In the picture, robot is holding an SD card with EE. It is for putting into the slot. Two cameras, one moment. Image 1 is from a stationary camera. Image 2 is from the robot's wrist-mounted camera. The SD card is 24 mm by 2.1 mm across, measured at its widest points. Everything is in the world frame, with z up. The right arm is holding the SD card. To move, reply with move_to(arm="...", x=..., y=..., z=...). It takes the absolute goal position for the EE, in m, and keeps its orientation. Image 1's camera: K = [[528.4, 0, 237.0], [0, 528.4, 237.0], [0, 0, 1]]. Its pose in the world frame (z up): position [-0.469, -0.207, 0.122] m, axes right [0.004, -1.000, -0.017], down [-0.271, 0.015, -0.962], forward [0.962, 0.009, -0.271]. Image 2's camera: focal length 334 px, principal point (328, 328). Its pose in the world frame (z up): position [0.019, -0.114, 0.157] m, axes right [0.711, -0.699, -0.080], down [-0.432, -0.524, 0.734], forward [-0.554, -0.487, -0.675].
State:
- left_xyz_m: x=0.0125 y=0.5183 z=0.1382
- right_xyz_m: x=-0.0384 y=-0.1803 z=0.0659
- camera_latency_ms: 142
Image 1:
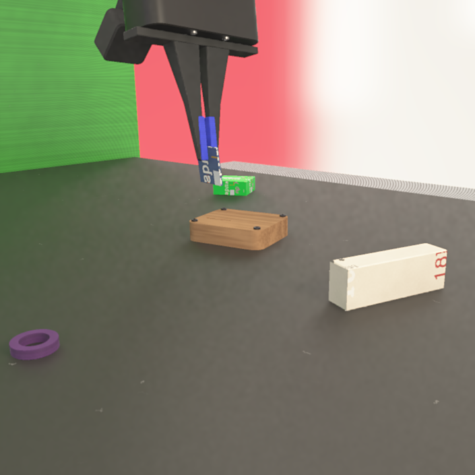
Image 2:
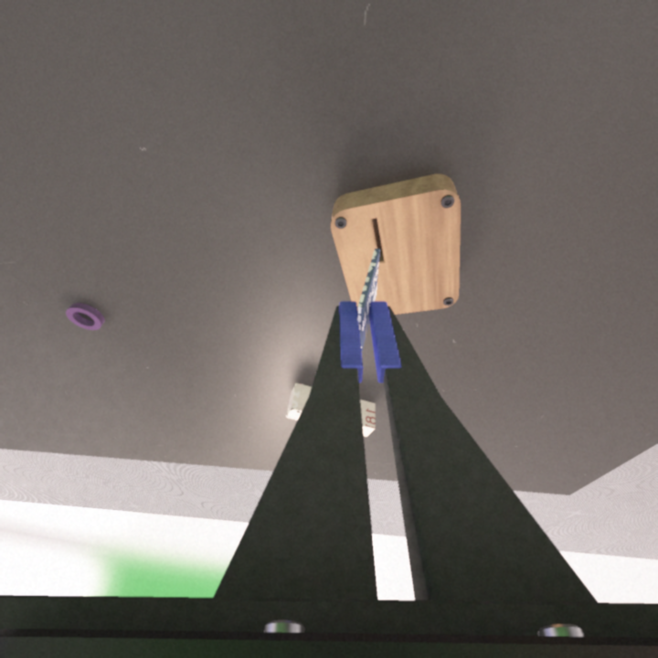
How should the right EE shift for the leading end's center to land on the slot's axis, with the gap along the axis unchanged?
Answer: move_to(arm="right", x=-0.0401, y=-0.1851, z=0.0659)

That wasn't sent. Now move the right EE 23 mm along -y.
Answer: move_to(arm="right", x=-0.0384, y=-0.2033, z=0.0659)
